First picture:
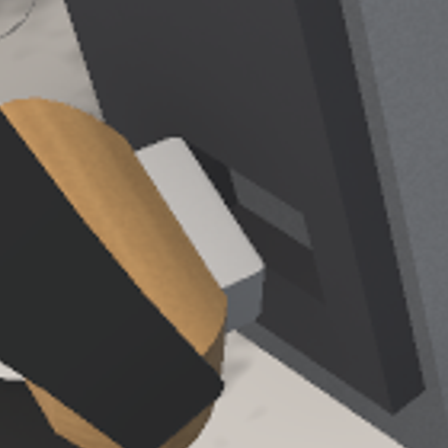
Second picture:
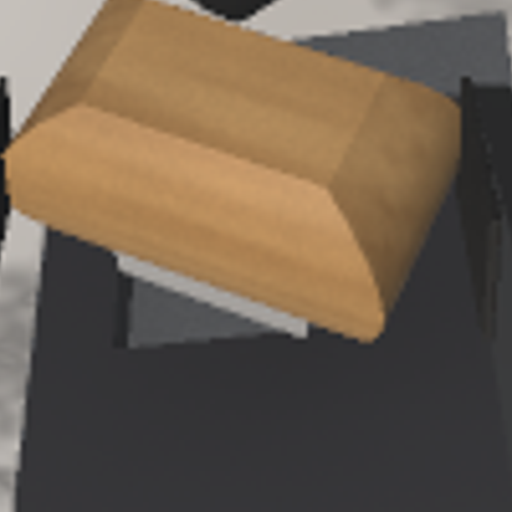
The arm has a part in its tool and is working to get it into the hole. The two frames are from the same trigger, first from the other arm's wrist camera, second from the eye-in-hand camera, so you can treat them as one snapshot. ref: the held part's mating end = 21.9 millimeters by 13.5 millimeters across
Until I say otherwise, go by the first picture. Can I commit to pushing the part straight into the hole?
Not yet. Tilt the part's tail end 10.1° down in the image and 6.1° toward the camera, pivoting on its leading end. Turn it 23.2° counterclockwise, as seen from its tail end. Shift the part 1 mm down in the image and 1 mm toward the camera. Then slide it straight in.

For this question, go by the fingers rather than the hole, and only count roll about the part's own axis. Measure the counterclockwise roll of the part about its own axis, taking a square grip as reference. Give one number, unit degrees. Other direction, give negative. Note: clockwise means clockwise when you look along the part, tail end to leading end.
-23.6

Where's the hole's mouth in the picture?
x=251, y=220

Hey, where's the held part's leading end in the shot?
x=221, y=226

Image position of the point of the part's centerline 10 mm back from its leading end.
x=147, y=258

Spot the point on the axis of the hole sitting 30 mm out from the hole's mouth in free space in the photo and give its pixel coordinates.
x=52, y=354

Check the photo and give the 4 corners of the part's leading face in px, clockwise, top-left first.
x=182, y=138, x=264, y=265, x=260, y=312, x=181, y=189

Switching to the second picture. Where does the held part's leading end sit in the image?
x=236, y=259

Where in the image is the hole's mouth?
x=225, y=277

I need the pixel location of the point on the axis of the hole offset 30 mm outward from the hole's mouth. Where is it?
x=160, y=93

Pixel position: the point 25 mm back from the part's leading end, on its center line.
x=233, y=111

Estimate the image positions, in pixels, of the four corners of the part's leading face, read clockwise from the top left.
x=174, y=185, x=347, y=246, x=302, y=337, x=124, y=272

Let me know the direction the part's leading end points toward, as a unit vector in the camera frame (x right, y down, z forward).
[0.02, 0.62, 0.78]

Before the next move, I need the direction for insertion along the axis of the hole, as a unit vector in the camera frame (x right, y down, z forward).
[0.22, 0.65, 0.73]

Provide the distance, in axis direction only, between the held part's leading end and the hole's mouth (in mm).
3 mm

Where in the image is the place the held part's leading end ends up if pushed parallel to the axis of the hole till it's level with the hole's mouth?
x=242, y=276

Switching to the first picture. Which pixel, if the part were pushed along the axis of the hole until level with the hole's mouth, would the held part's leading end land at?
x=241, y=212

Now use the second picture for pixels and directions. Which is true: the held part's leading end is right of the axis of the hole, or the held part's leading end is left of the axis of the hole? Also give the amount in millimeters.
right, 2 mm

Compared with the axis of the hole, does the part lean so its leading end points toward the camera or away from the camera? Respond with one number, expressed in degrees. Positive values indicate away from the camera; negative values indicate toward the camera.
+6.1

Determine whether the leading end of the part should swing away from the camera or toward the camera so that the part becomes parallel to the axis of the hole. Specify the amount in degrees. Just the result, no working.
toward, 6.1°
